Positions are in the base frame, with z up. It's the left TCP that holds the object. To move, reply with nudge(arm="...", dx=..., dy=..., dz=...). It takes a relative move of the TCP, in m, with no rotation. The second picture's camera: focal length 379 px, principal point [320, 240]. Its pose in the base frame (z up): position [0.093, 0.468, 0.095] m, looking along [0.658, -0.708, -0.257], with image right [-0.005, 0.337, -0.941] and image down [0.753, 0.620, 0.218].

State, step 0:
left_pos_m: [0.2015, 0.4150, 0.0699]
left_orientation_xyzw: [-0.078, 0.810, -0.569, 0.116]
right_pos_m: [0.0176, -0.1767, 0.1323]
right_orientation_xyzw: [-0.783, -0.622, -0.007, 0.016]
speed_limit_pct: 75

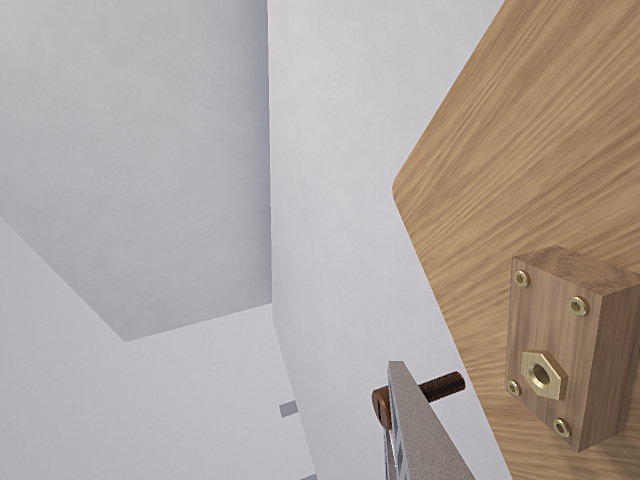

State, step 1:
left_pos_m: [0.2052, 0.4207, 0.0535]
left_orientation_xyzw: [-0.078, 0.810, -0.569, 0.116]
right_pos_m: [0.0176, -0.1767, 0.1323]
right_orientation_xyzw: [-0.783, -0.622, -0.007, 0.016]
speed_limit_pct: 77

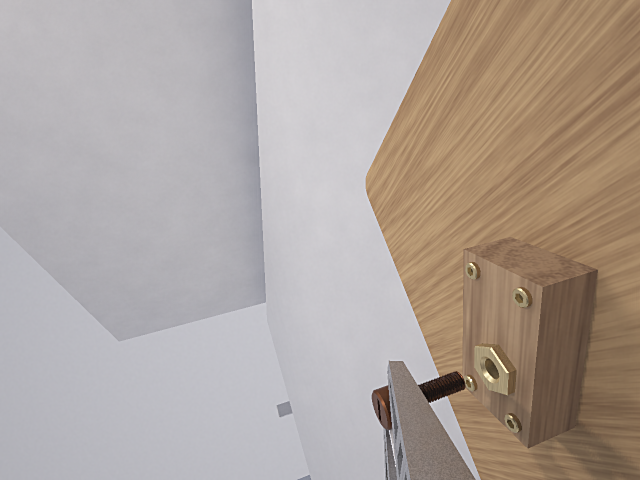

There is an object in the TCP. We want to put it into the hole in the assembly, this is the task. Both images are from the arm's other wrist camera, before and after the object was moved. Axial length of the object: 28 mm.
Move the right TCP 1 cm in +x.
nudge(arm="right", dx=0.0100, dy=0.0000, dz=0.0000)
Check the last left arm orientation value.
[-0.078, 0.810, -0.569, 0.116]
